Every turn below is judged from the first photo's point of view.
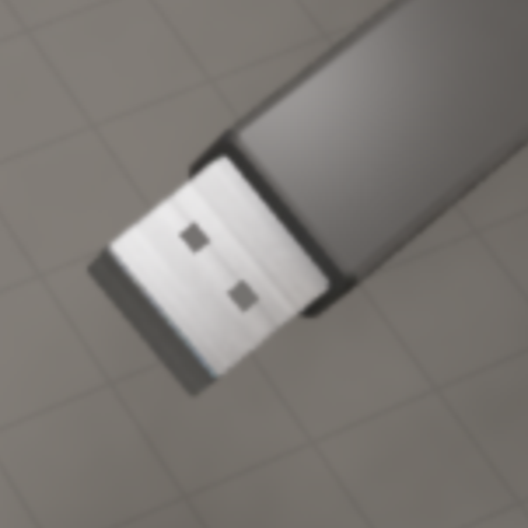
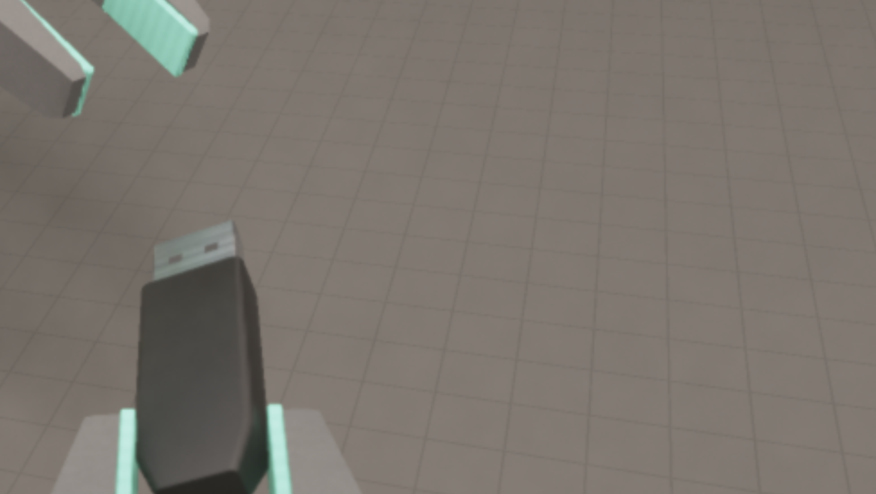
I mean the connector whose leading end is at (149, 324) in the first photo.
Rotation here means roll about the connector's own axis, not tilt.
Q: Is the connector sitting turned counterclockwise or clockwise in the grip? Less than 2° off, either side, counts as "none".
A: clockwise

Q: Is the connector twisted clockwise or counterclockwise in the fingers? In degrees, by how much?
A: 18° clockwise

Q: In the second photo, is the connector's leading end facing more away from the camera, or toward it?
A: away
